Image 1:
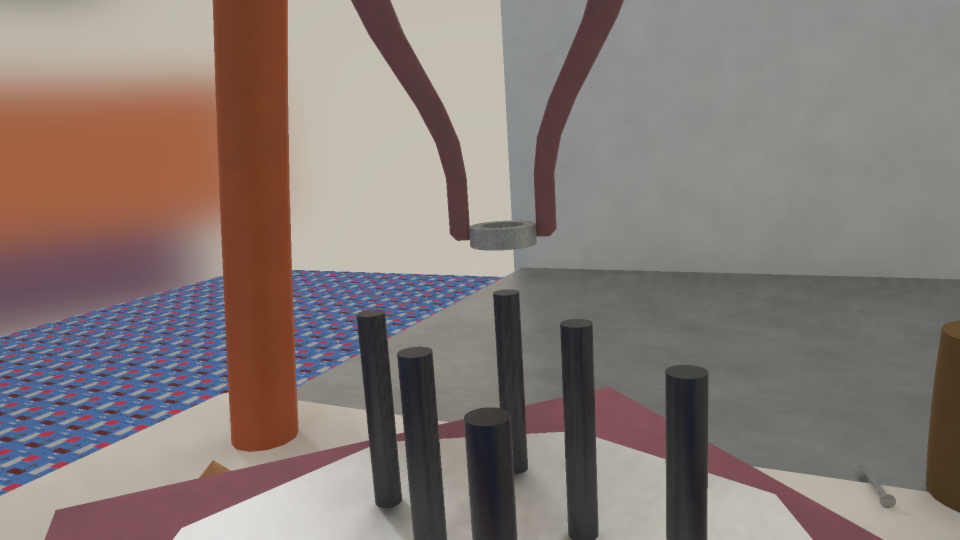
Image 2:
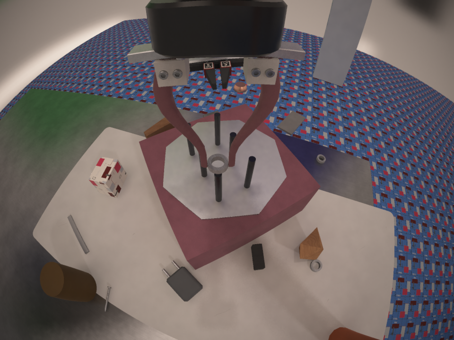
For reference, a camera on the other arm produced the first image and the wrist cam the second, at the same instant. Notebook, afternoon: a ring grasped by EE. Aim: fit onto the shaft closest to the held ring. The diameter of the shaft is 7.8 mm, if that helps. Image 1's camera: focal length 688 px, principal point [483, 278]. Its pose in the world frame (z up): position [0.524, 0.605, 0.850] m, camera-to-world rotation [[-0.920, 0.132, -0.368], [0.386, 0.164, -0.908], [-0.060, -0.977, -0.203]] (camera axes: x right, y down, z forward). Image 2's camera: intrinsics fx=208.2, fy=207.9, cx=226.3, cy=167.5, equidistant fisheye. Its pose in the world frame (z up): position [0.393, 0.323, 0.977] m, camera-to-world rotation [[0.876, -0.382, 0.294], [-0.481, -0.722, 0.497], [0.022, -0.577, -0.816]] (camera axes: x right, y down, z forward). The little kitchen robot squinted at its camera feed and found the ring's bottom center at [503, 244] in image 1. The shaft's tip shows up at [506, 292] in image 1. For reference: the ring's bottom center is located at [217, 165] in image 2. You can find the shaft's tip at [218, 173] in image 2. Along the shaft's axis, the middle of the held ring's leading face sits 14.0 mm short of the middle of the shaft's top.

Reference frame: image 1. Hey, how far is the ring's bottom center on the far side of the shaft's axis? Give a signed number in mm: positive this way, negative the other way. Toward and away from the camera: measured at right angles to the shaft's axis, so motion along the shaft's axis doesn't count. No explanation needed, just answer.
0.0
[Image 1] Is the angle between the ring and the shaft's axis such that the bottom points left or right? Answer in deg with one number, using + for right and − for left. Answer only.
0
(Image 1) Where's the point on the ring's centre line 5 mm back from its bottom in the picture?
[502, 227]
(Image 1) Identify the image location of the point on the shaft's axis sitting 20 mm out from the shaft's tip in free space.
[502, 224]
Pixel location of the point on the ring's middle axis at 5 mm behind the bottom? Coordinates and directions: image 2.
[217, 162]
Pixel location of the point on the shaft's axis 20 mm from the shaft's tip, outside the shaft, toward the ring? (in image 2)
[217, 161]
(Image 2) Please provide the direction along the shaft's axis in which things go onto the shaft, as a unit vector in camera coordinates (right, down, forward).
[-0.02, 0.58, 0.82]
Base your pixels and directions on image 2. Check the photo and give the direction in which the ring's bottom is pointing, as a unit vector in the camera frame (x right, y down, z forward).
[-0.02, 0.58, 0.82]
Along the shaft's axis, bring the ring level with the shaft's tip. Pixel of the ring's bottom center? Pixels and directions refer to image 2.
[218, 173]
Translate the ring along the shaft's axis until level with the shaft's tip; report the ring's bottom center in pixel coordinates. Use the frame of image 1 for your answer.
[506, 292]
